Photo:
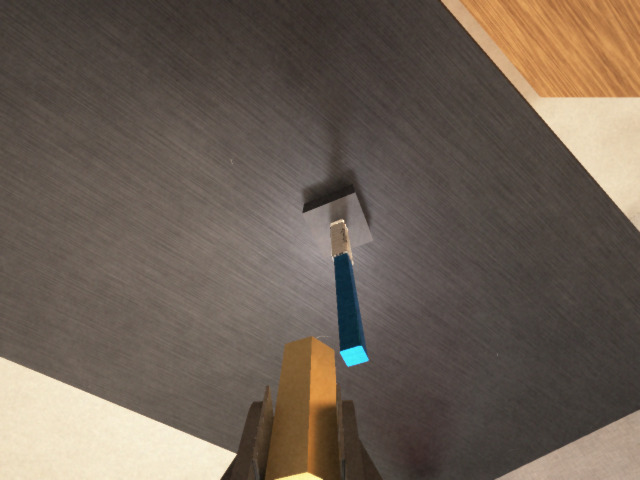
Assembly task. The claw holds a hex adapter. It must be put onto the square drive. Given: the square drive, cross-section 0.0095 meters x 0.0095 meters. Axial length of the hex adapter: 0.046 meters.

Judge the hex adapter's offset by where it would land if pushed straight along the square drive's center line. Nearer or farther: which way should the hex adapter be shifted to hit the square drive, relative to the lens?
Farther

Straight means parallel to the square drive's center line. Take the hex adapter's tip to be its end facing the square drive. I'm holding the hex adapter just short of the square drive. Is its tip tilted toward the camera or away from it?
Away from the camera.

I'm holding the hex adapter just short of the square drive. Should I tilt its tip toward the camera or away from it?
Toward the camera.

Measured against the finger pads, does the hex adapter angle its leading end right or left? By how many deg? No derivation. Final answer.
0°
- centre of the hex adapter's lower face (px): [307, 357]
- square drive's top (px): [354, 356]
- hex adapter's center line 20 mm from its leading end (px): [305, 403]
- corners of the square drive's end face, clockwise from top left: [339, 351], [361, 345], [368, 360], [347, 366]
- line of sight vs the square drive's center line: 49°
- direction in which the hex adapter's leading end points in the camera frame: [0.00, -0.40, 0.91]
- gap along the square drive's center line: 3.8 mm
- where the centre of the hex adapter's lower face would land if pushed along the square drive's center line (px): [308, 349]
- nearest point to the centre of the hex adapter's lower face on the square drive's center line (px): [355, 363]
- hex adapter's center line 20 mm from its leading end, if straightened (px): [304, 405]
